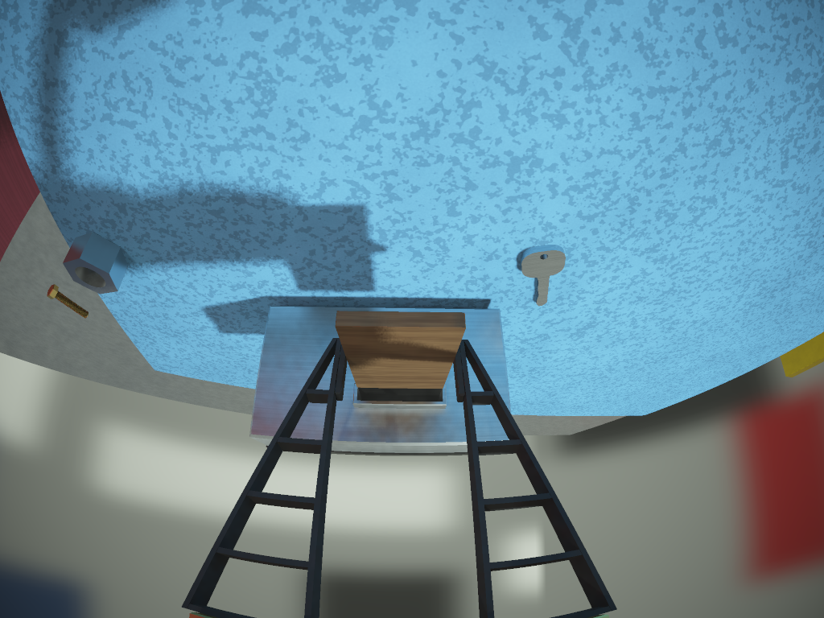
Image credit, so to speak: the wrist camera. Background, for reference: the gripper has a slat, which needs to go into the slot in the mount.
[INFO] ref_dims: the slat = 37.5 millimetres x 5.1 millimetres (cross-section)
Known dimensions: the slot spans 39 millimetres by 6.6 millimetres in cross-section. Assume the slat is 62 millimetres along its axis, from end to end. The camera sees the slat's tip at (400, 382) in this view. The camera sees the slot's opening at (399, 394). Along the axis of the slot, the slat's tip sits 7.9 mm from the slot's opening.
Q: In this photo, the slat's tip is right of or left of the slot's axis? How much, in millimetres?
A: 0.0 mm
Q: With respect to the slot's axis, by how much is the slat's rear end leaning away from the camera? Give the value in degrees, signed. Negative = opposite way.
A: -1
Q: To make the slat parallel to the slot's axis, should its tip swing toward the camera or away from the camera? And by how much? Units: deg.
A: toward, 1°
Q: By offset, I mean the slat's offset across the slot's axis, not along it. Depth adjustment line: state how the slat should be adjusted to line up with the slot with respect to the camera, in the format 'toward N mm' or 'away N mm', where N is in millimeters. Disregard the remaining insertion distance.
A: toward 3.0 mm
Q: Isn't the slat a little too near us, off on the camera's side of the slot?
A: No
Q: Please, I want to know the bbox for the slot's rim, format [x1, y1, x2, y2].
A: [356, 386, 442, 401]
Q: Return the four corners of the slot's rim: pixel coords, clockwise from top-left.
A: (357, 386), (442, 387), (442, 401), (356, 400)
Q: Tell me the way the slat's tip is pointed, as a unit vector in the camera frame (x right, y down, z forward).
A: [-0.03, 0.47, 0.88]
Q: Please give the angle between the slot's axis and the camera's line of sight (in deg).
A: 16°
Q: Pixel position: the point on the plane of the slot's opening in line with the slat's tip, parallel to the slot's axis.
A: (400, 388)
